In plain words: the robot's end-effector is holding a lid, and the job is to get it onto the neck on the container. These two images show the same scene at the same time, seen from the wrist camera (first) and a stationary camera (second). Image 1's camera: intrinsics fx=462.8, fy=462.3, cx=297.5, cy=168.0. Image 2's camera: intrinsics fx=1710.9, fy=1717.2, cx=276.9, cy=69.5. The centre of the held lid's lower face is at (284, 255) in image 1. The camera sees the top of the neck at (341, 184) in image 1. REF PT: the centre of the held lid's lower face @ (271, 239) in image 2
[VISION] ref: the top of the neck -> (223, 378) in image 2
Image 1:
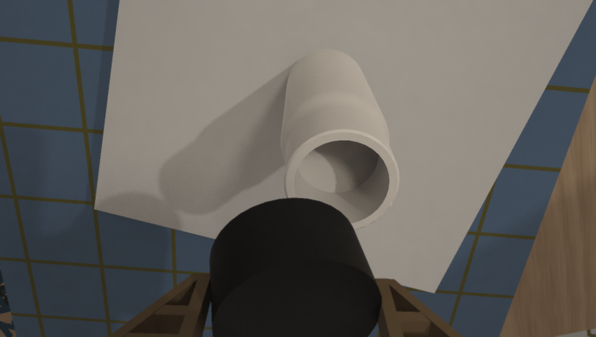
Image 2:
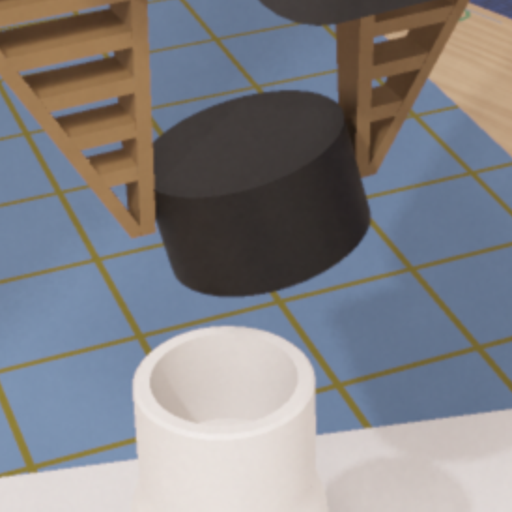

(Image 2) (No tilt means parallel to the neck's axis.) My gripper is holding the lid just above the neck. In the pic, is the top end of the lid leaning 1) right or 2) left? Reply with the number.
2

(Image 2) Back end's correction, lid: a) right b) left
a

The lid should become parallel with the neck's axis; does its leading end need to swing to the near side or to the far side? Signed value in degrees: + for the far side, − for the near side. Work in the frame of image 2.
3

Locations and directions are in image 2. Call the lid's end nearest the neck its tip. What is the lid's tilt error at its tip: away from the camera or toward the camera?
The tip is off by 3° toward the camera.

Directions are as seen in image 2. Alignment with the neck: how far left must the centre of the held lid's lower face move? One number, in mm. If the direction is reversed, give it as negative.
7.0

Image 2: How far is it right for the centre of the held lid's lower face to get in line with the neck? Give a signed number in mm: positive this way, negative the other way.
-7.0

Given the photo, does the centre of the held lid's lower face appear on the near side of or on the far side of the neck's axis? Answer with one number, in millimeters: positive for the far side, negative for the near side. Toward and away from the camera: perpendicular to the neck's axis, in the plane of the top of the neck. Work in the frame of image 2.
12.4

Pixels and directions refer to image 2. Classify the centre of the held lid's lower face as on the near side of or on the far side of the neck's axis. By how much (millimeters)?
Far side, 12.4 mm
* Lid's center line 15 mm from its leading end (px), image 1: (299, 319)
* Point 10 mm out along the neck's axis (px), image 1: (345, 208)
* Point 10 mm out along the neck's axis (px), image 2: (221, 316)
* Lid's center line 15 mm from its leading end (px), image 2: (242, 144)
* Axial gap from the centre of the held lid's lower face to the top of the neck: 13.7 mm
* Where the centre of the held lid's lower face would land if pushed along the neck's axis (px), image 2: (273, 321)
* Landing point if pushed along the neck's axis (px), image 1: (286, 217)
